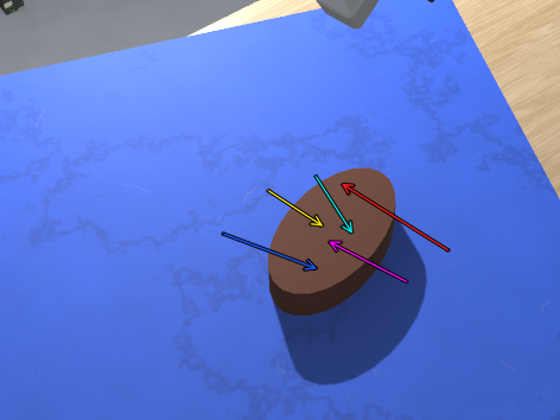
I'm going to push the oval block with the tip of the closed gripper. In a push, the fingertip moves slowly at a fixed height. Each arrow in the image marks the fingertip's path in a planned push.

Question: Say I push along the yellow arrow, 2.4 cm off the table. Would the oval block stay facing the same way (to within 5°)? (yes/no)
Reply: yes
